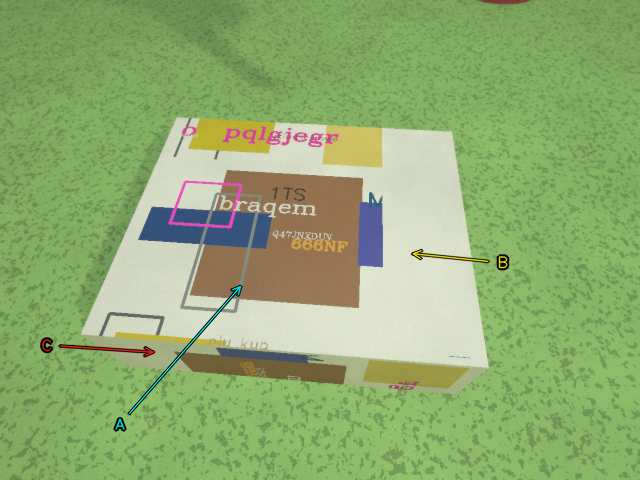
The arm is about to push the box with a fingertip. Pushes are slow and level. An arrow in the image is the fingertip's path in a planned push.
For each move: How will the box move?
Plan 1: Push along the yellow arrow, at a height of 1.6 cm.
It slides along with almost no turn.
